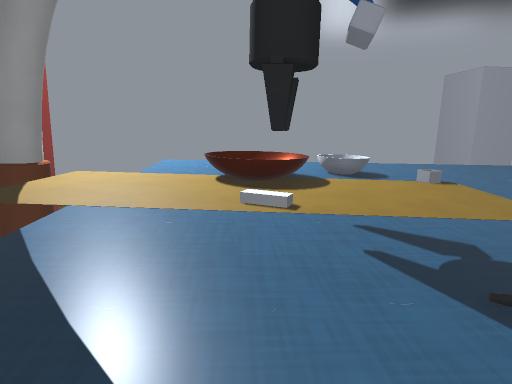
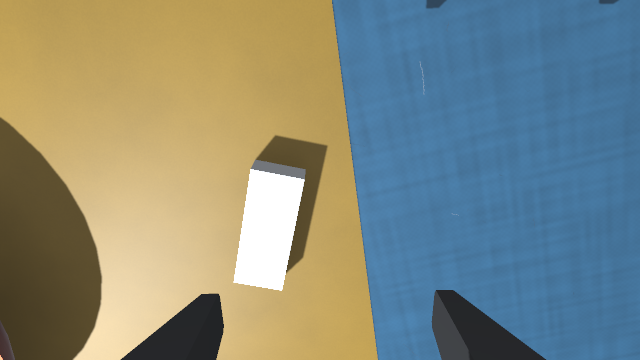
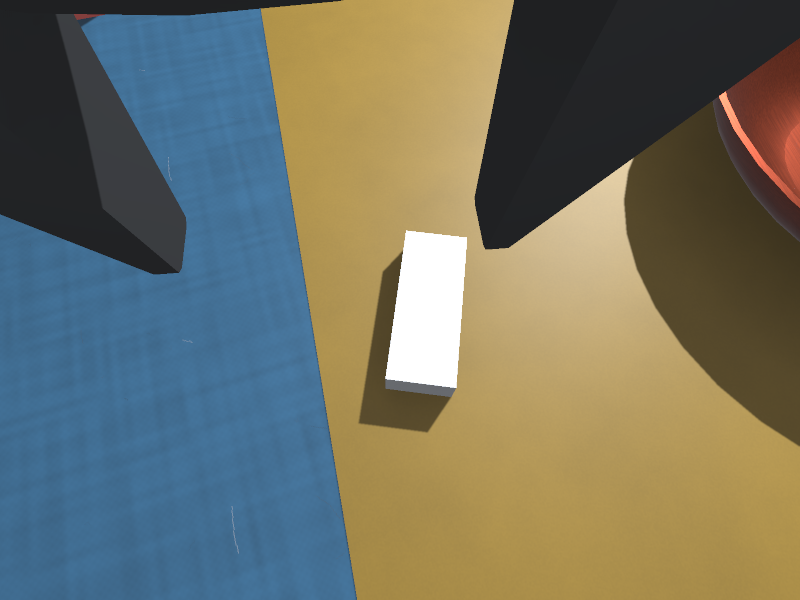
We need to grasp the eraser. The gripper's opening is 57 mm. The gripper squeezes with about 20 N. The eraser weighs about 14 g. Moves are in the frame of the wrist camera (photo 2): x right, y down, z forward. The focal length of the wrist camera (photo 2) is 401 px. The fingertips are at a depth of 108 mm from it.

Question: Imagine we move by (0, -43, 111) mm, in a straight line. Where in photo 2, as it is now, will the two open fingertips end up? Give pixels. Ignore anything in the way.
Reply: (272, 166) and (376, 163)

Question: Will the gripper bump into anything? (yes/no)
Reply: yes
